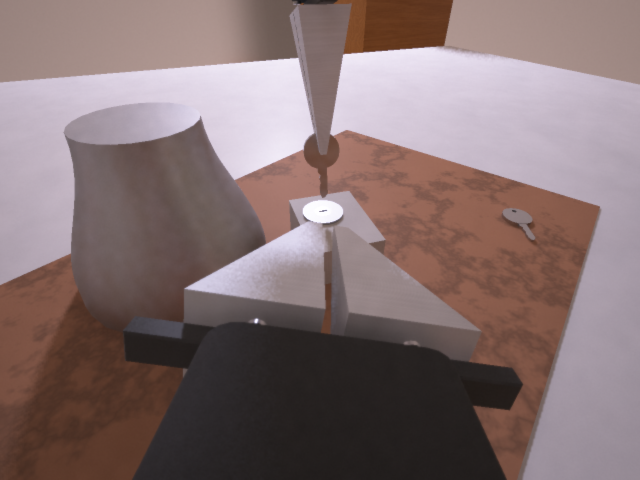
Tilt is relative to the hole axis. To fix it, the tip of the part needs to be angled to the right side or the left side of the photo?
It needs to be angled to the left side.
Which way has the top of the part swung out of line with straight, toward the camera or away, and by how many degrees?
Away from the camera, 8°
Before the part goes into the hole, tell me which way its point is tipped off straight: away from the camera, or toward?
Toward
